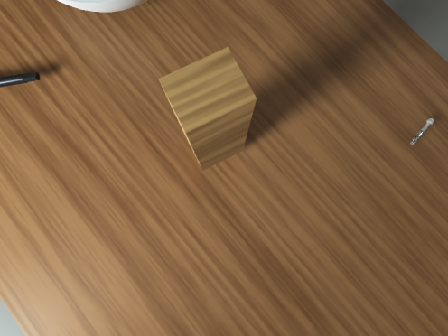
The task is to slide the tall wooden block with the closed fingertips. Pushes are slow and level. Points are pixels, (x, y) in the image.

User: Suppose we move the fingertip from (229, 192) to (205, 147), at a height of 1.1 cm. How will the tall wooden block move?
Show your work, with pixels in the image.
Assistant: In the image, it goes mostly up.
The center of mass is at (212, 124). Projected to the push's height, it's at (214, 141).
The push's line passes left of the center of mass.
Pushing up, left of the center of mass, turns it clockwise.
Answer: It slides, and turns clockwise by about 40° (seen from above).
